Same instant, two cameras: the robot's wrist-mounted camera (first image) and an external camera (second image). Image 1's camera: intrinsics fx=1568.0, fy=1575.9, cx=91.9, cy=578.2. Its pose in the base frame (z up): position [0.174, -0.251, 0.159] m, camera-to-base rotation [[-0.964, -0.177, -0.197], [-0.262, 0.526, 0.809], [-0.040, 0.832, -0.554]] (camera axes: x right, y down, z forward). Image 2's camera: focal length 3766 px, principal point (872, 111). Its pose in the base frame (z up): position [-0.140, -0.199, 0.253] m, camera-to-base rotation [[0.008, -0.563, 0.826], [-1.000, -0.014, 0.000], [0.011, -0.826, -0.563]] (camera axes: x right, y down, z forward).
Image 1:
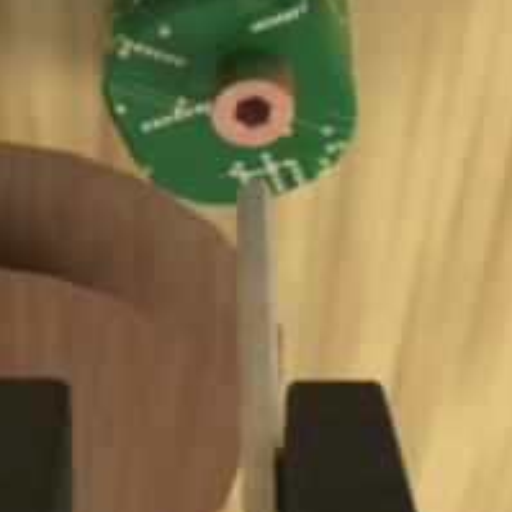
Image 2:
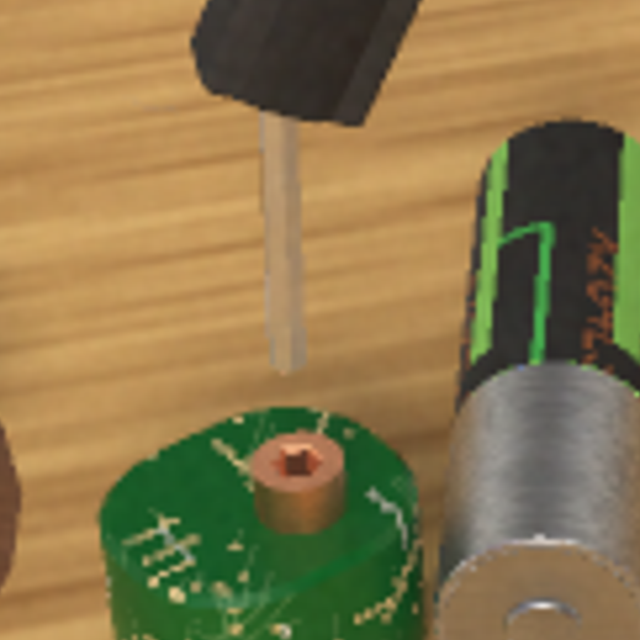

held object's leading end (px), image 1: (254, 190)
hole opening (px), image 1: (252, 114)
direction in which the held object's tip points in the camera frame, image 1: [0.04, -0.81, 0.59]
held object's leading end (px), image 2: (288, 363)
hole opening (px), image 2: (297, 461)
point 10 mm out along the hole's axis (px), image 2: (289, 377)
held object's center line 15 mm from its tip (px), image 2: (282, 230)
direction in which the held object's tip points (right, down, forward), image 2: [-0.05, 0.83, 0.55]
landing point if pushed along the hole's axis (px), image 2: (297, 461)
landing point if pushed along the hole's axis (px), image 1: (252, 113)
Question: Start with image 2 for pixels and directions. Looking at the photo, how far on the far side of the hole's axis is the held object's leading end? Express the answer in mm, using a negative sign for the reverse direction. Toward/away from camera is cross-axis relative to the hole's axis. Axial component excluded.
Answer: 0
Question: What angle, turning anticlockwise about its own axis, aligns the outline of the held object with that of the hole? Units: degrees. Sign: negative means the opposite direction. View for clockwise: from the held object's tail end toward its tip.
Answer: +23
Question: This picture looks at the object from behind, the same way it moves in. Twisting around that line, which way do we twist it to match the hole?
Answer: Counterclockwise.
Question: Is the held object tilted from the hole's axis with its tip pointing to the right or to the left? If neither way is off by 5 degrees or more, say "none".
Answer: none
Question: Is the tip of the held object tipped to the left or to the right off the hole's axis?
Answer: left
